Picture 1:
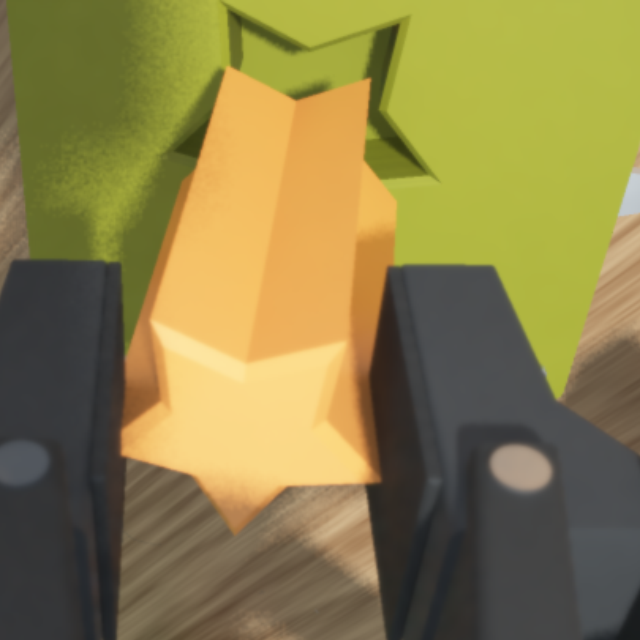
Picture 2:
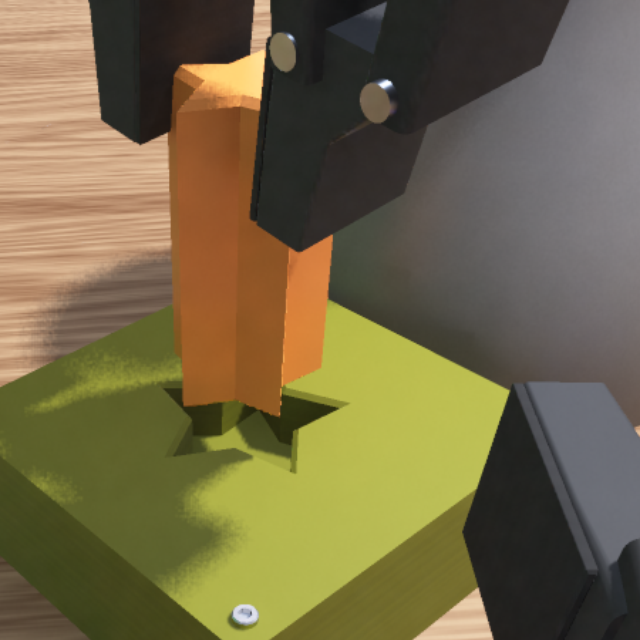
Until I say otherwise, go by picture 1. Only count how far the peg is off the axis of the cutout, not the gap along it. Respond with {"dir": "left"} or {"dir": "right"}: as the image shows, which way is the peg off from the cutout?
{"dir": "left"}
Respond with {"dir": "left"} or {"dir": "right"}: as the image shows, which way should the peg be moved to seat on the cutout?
{"dir": "right"}
